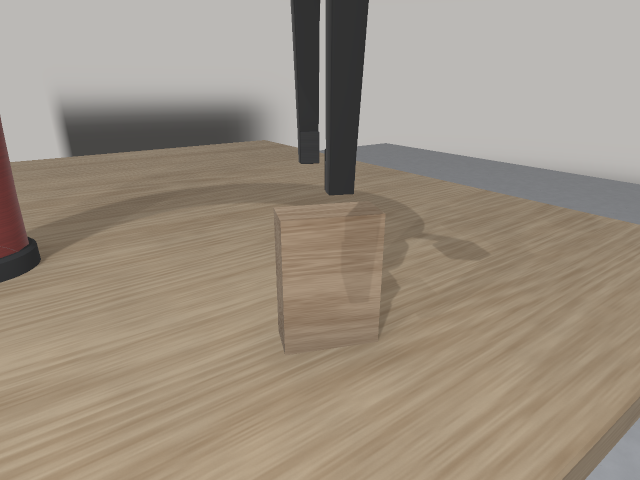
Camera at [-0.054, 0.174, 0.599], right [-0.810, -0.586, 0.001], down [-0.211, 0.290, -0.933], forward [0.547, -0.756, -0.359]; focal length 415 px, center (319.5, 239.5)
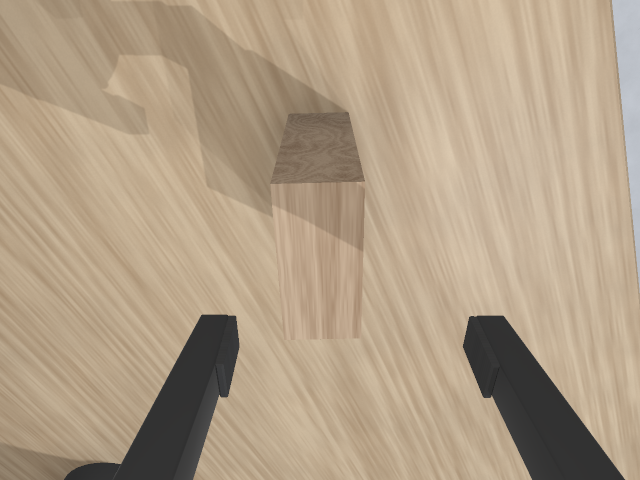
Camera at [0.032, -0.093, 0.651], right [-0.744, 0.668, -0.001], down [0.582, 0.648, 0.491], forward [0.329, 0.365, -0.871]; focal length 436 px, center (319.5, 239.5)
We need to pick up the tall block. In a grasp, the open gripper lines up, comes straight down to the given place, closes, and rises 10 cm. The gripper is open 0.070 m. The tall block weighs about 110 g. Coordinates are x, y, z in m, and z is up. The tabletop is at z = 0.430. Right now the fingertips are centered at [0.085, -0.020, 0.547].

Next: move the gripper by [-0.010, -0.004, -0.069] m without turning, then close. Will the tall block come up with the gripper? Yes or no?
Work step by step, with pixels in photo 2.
Open fingertips: [272, 206] and [432, 207]
Their height above the table: 0.048 m
Way in: clear.
The fingers overlap it by 0.044 m from their tips.
Width at the pads: 0.032 m
Once gripped, the pads press on it head-on.
Weight: about 110 g
Center of mass: [320, 211], 0.004 m horizontally from the middle of where it's gripped
The pads can hold that.
Answer: Yes
